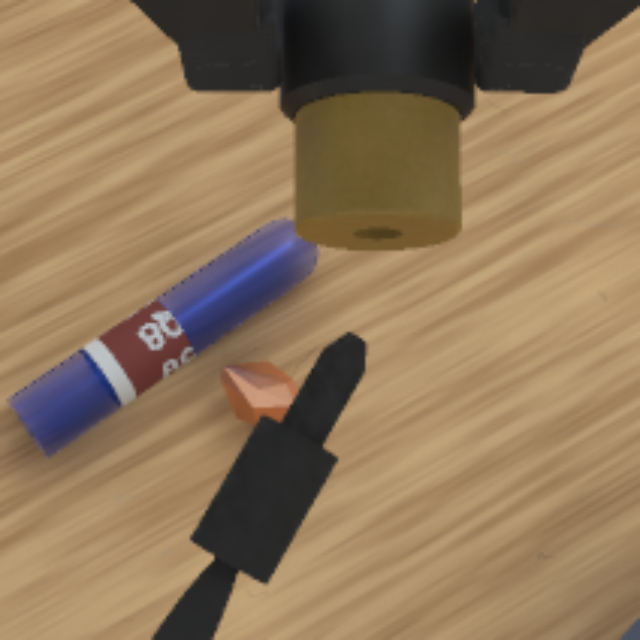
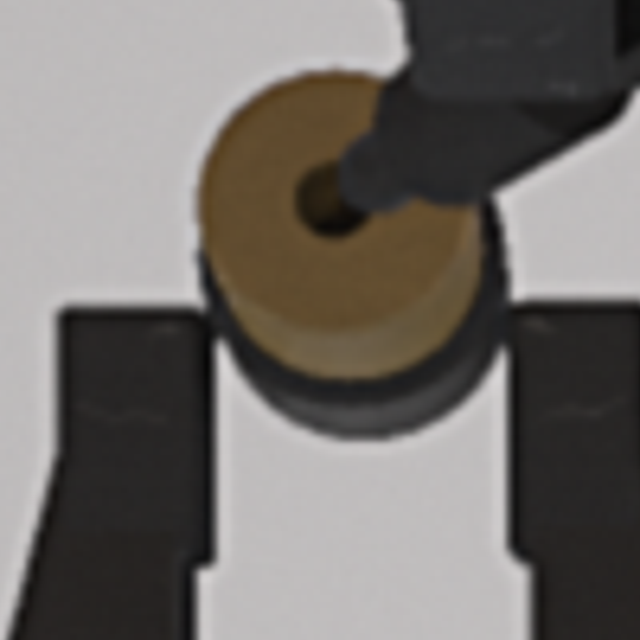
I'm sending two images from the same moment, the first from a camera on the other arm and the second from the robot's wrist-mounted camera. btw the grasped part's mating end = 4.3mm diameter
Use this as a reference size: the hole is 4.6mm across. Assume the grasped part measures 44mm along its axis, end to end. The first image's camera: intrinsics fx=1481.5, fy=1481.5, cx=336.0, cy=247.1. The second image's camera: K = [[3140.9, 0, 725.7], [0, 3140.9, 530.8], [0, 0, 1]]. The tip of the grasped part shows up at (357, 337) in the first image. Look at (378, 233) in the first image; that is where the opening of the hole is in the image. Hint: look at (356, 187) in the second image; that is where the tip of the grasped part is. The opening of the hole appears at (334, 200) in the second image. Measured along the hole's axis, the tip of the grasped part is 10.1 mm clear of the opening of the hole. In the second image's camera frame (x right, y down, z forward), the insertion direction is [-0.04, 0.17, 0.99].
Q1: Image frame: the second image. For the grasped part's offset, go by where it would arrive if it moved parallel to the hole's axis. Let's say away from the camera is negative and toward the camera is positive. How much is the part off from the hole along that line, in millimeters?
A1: +2.7 mm

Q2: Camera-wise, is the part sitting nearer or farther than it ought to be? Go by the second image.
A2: nearer

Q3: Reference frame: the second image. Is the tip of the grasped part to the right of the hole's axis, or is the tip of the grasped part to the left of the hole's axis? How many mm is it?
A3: Right, 1.3 mm

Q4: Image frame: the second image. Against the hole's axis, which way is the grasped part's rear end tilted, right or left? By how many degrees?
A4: Right, 29°
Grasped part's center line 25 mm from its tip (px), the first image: (215, 583)
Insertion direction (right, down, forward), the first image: [0.00, -0.98, 0.22]
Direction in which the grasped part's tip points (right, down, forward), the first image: [0.50, -0.85, 0.17]
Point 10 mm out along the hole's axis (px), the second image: (318, 148)
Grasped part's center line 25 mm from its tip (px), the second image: (588, 42)
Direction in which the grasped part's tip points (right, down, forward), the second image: [-0.53, 0.18, 0.83]
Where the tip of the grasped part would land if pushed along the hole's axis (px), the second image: (370, 237)
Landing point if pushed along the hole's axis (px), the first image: (356, 228)

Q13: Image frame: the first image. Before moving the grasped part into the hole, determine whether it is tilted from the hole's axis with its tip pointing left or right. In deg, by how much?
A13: Right, 30°

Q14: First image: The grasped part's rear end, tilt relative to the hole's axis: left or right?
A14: Left
